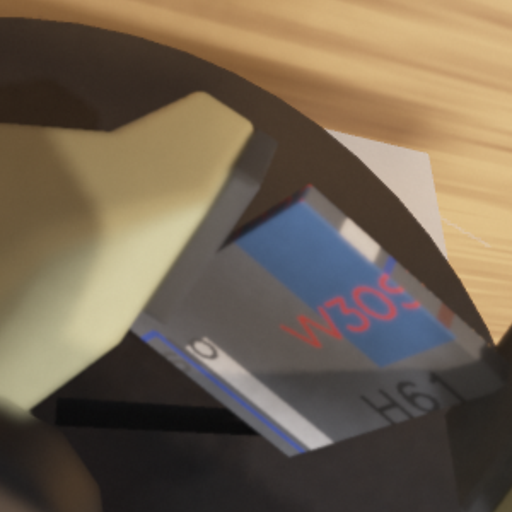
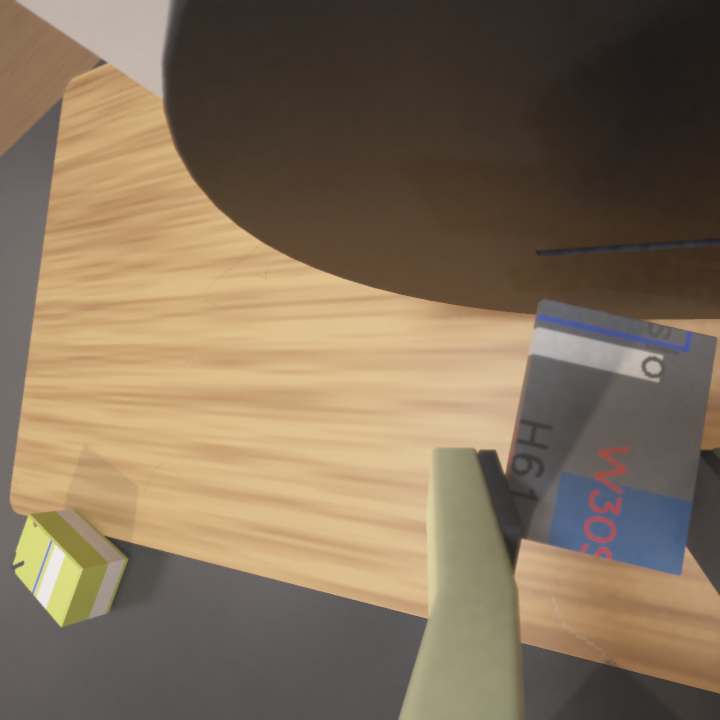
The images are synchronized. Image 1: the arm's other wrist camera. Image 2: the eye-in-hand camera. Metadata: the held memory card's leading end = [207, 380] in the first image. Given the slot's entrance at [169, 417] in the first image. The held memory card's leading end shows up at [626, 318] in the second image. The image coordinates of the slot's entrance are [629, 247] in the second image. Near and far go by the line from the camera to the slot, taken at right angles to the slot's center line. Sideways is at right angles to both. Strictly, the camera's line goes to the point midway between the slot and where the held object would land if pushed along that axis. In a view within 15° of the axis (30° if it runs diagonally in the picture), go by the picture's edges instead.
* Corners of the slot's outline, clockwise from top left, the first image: [56, 396], [269, 410], [270, 436], [54, 426]
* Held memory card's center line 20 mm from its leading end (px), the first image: [324, 327]
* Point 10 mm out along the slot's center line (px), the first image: [208, 388]
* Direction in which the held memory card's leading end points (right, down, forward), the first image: [-0.62, 0.45, 0.64]
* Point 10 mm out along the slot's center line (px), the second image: [626, 318]
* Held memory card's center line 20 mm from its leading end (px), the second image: [601, 462]
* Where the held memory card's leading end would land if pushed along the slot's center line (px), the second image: [629, 249]
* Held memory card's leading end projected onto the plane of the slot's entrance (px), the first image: [169, 409]
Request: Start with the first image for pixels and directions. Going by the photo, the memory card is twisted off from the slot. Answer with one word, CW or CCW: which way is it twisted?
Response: CW
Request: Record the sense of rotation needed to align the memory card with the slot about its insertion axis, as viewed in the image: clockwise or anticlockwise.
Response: anticlockwise
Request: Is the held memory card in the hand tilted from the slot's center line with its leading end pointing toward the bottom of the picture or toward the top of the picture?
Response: Up
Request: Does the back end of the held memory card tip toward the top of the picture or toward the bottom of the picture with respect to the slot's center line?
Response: Down
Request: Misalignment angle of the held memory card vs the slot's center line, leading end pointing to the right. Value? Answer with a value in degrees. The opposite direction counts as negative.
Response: -6.7
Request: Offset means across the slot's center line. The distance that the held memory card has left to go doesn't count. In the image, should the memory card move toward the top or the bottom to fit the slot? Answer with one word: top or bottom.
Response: bottom
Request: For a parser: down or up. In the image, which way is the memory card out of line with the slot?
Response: up
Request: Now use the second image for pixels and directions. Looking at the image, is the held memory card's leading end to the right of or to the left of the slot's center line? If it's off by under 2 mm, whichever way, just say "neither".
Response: neither
